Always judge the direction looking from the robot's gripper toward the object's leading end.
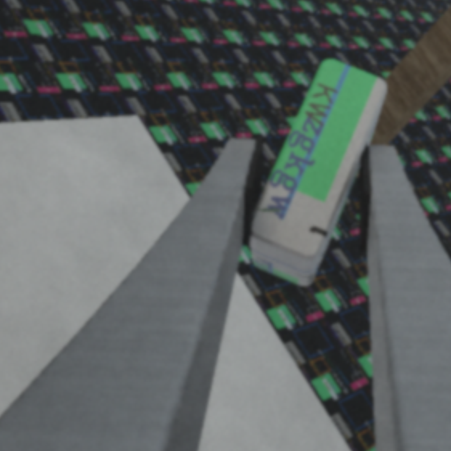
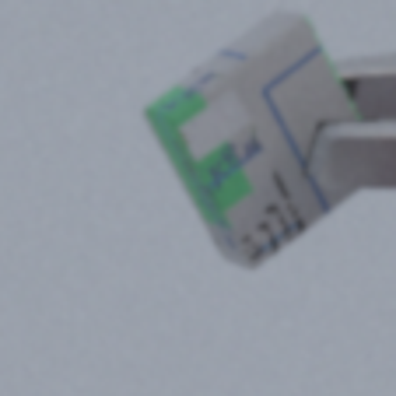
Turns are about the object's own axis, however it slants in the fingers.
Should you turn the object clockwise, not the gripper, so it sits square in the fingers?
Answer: no
